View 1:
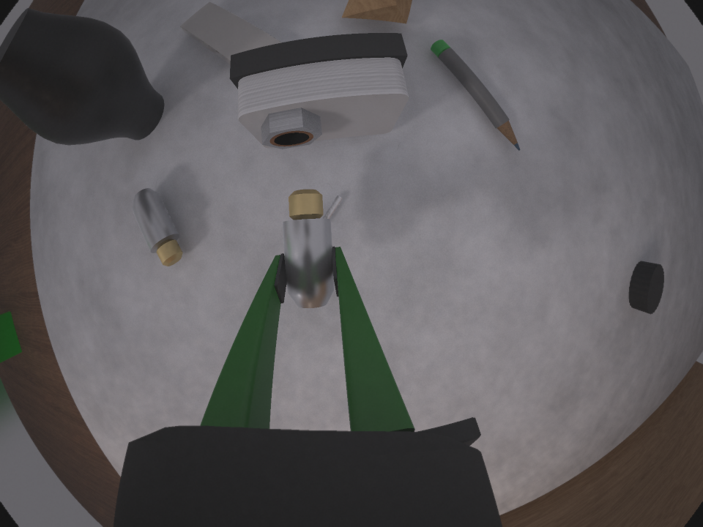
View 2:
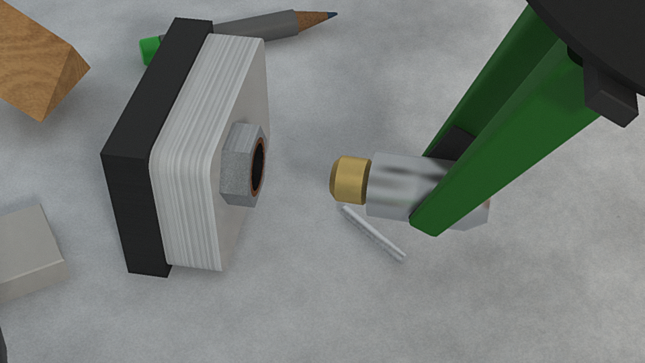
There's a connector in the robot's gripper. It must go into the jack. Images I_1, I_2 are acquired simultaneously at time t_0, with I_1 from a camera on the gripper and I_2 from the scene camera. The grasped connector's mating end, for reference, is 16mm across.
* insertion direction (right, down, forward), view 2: [-0.98, -0.12, 0.14]

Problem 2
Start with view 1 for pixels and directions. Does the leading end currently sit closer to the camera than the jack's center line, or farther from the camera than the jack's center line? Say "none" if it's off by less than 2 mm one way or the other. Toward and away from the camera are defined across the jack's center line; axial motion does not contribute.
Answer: farther

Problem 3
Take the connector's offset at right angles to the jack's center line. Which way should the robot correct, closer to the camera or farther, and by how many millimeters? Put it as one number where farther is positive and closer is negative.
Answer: -3.3 mm
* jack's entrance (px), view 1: [291, 139]
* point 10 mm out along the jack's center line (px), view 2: [286, 170]
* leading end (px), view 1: [305, 191]
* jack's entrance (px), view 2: [257, 166]

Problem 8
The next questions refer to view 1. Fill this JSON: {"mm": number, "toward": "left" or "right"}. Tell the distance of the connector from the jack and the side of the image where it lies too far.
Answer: {"mm": 3.8, "toward": "right"}

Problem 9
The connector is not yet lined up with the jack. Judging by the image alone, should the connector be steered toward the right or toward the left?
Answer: Toward the left
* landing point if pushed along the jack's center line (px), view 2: [260, 168]
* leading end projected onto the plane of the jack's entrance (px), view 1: [299, 140]

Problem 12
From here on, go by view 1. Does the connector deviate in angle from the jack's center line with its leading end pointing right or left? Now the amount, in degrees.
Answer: 5° right
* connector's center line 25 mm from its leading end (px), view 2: [404, 187]
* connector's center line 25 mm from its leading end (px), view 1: [307, 244]
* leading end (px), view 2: [333, 177]
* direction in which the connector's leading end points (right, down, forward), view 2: [-0.97, -0.15, 0.21]
